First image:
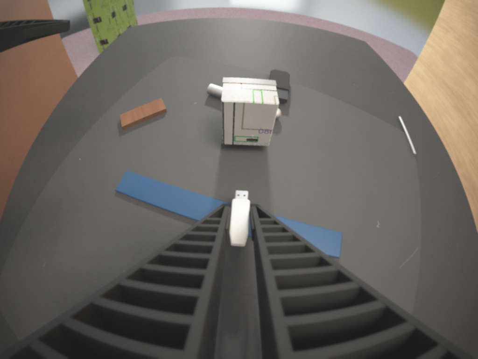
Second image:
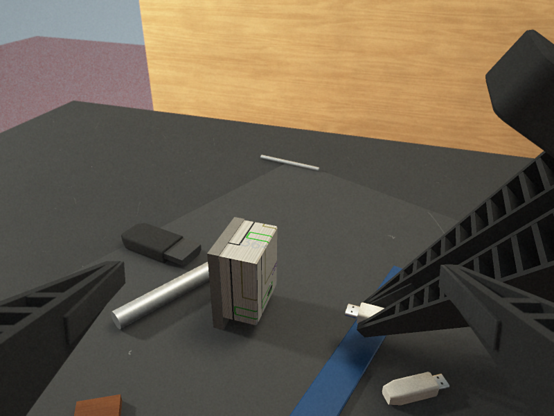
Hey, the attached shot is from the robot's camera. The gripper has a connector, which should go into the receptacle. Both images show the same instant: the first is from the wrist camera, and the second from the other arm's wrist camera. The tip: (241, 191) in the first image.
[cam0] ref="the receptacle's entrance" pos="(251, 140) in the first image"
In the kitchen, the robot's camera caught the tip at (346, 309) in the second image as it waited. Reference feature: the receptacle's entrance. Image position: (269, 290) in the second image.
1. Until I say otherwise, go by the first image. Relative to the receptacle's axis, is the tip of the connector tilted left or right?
Right

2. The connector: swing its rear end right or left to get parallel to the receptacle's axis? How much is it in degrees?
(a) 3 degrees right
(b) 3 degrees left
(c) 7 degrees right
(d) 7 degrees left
a

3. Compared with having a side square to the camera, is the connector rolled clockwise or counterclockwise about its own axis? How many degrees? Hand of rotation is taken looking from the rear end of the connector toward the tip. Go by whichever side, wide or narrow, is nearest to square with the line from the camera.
Can't tell exactly from this view: probably between 26 degrees clockwise and 7 degrees counterclockwise. A closer look or another angle would help.

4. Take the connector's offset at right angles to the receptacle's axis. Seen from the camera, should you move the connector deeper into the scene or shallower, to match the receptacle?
Deeper

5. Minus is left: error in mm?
-7.3 mm

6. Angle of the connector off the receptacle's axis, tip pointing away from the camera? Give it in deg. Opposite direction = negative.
0
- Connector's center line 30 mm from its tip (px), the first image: (238, 239)
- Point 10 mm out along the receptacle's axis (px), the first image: (252, 150)
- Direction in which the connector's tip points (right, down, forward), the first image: [0.07, -0.86, 0.51]
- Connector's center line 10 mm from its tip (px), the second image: (364, 314)
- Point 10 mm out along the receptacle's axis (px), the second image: (285, 294)
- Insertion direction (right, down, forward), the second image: [-0.95, -0.17, 0.25]
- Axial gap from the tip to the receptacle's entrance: 46.6 mm
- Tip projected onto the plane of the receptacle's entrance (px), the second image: (265, 291)
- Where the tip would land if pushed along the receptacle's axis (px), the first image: (242, 134)
